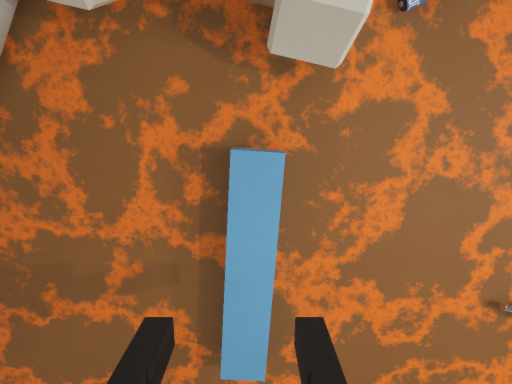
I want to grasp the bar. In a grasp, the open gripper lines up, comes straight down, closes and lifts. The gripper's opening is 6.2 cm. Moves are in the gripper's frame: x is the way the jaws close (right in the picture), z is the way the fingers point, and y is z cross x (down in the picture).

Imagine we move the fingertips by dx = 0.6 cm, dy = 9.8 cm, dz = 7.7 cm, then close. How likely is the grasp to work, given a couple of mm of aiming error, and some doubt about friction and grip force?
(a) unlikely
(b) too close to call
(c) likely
c

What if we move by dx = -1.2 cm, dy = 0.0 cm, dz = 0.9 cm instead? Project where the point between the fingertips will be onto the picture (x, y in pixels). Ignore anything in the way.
[214, 318]

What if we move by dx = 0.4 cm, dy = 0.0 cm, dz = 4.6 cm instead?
[245, 281]
